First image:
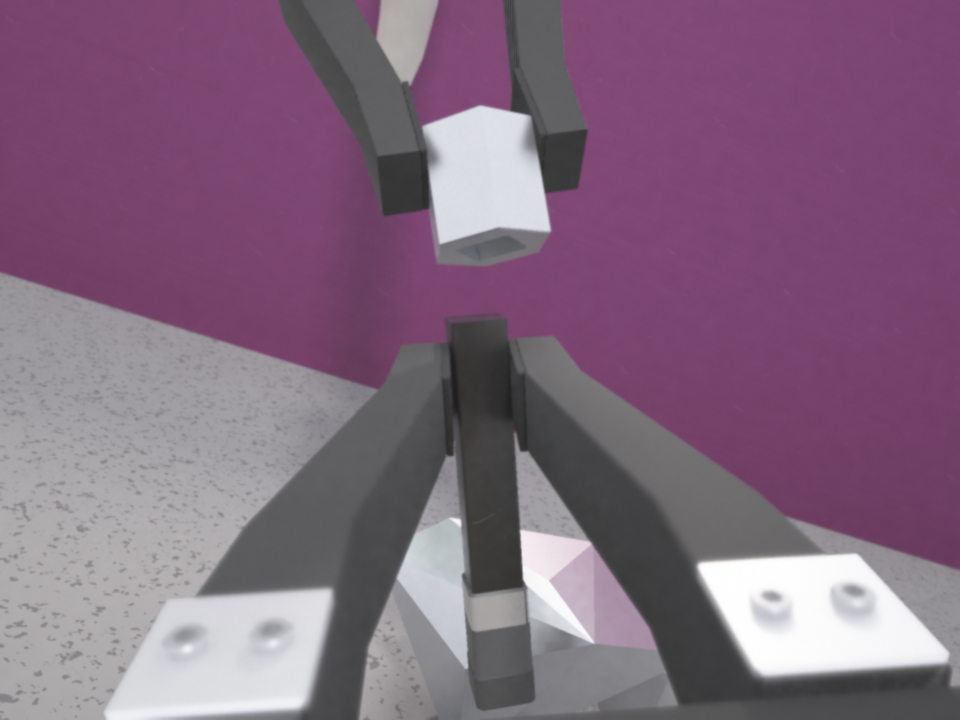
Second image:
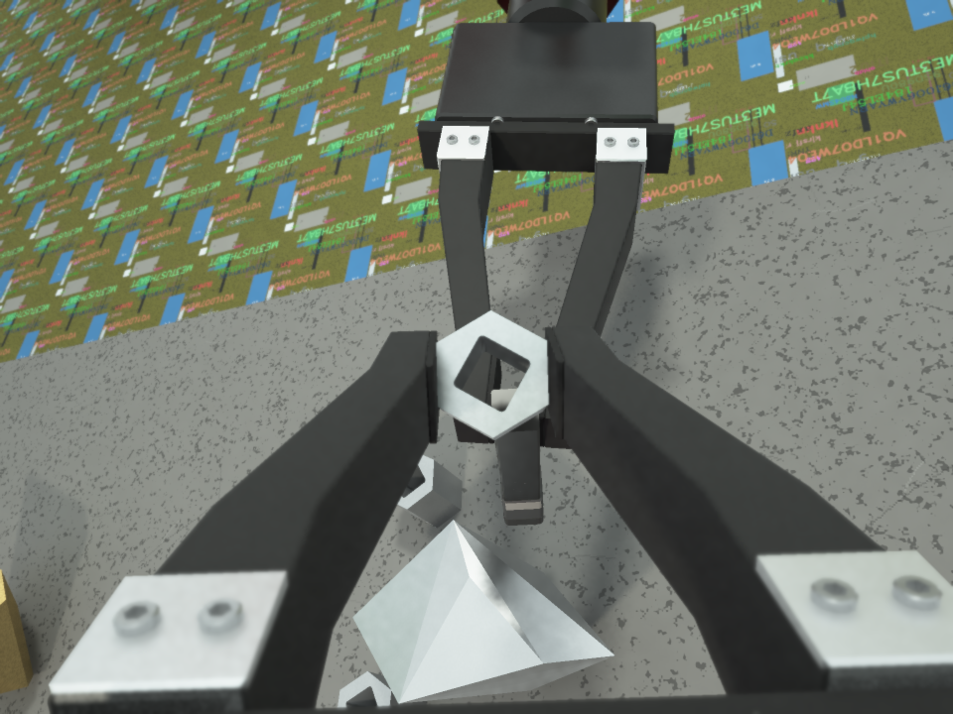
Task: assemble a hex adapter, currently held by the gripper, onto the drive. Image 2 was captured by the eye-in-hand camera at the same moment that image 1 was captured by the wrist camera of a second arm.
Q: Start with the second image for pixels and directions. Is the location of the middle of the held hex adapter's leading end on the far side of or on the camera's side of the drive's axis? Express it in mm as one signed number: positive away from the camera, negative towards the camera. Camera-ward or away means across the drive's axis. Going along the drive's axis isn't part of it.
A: 1.0
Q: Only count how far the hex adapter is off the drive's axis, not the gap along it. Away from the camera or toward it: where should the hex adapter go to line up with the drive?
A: Toward it
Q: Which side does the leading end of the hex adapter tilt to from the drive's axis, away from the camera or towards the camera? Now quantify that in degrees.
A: Away, 20°
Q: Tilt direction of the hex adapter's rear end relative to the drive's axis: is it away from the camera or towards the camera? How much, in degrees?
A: Towards, 20°
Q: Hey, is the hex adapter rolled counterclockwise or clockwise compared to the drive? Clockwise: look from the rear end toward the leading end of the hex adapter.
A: Clockwise
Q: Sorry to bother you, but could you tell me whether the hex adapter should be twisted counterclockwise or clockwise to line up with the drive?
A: Counterclockwise
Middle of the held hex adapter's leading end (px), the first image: [492, 248]
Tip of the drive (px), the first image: [474, 317]
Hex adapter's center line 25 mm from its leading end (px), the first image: [475, 145]
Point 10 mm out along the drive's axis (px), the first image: [471, 273]
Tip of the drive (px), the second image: [515, 409]
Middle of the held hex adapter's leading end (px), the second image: [493, 384]
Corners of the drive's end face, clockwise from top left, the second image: [490, 390], [536, 387], [540, 430], [492, 432]
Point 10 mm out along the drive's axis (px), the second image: [513, 394]
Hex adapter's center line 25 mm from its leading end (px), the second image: [492, 374]
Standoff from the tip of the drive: 15.3 mm
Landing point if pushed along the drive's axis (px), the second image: [496, 408]
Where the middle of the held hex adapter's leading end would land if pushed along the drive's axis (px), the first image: [496, 316]
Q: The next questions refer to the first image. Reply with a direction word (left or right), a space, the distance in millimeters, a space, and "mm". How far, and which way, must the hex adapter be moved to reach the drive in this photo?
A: left 5.0 mm
